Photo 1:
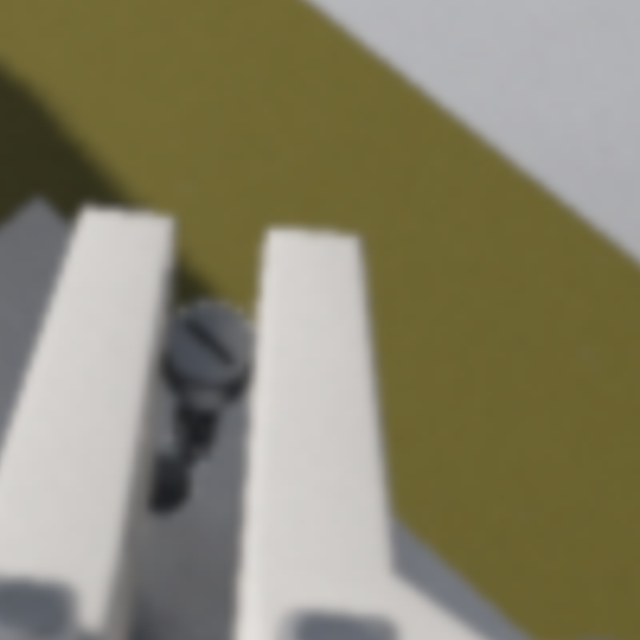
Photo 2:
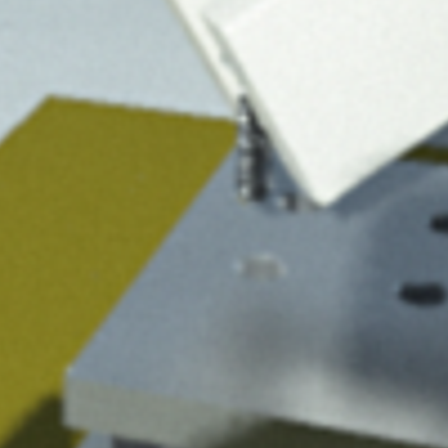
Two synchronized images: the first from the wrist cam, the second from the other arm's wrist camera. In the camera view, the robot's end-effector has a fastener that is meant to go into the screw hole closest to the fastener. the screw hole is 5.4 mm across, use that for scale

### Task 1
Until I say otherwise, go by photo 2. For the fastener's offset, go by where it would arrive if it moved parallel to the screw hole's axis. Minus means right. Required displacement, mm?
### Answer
-1.2 mm

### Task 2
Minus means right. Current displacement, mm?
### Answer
1.2 mm

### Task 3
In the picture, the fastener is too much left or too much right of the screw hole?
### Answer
Too much left

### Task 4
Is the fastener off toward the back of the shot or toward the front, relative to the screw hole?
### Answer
Toward the back

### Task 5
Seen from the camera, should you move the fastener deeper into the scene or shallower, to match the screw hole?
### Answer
Shallower

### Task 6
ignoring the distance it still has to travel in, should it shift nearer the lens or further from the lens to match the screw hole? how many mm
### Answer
nearer the lens, 1.8 mm
